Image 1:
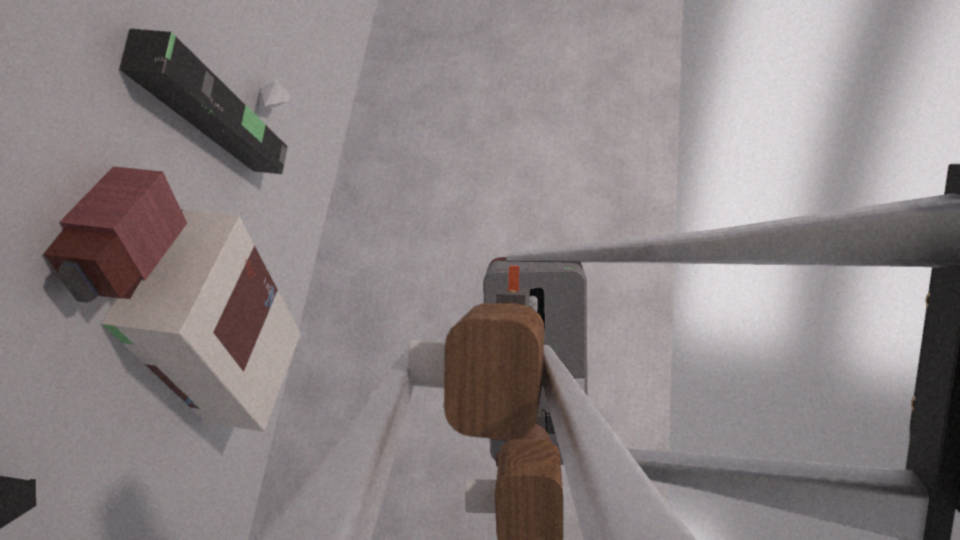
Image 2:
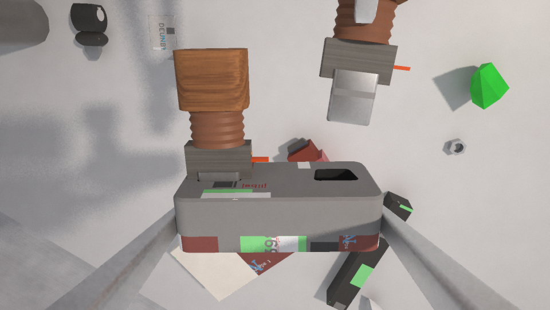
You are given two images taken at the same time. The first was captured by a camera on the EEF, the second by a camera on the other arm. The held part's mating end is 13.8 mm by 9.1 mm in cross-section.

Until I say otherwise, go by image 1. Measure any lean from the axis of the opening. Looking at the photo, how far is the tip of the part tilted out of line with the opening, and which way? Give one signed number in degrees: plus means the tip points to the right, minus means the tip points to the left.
4°
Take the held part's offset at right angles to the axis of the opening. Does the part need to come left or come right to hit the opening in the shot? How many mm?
Right, 2.1 mm
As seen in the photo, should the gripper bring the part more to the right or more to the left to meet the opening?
It should bring it more to the right.
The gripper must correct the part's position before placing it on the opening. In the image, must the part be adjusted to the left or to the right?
To the right
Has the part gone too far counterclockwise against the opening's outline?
No
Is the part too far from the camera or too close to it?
Too close to the camera, by 3.0 mm.
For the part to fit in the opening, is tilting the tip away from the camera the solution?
No
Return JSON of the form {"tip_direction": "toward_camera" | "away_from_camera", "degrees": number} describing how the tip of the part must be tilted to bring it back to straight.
{"tip_direction": "toward_camera", "degrees": 7}
